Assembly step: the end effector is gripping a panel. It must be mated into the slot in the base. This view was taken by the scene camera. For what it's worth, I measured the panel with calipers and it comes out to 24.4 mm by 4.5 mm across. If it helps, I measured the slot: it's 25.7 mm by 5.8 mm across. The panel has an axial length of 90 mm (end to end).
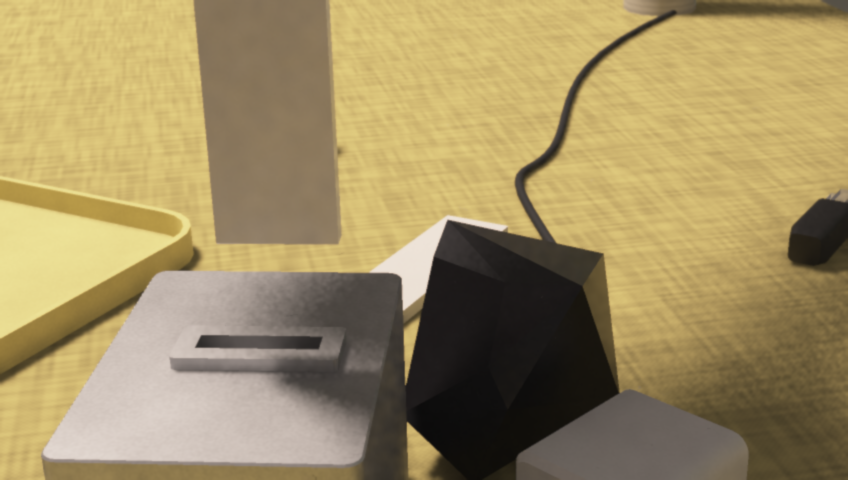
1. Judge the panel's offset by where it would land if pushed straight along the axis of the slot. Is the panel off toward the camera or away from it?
toward

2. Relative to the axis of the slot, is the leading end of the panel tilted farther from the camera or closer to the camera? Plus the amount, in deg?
0.0°
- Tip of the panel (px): x=279, y=240
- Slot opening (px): x=259, y=342
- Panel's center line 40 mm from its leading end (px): x=264, y=42
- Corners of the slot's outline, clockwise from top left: x=201, y=334, x=323, y=336, x=318, y=349, x=194, y=347
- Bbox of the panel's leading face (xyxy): [215, 235, 341, 245]
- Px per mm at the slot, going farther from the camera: 2.2
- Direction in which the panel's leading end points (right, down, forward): [0.02, 0.92, 0.39]

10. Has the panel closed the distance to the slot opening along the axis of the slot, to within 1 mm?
No
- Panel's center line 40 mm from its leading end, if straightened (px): x=264, y=42
